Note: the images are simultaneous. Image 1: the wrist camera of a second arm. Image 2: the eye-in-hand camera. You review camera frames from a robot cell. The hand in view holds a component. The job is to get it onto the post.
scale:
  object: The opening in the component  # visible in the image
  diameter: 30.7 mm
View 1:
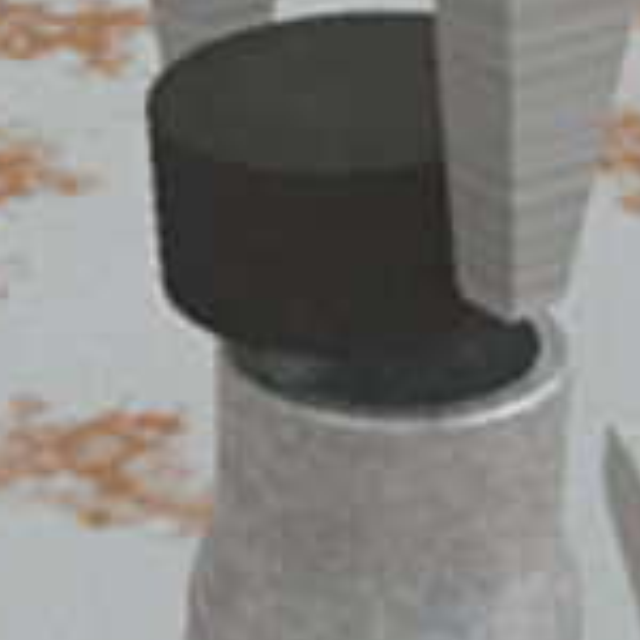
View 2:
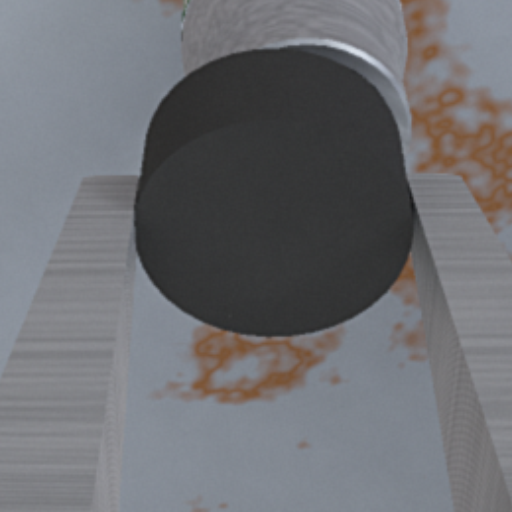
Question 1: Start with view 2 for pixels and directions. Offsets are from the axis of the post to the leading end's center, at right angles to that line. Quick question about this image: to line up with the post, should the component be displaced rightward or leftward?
It should be displaced rightward.

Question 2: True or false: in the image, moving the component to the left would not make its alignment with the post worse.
False

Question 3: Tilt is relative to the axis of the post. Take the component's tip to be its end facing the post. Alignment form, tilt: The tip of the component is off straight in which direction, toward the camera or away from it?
The tip is off straight by 3° toward the camera.

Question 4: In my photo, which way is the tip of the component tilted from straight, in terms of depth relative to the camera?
Toward the camera

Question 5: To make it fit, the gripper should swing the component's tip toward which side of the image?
Left
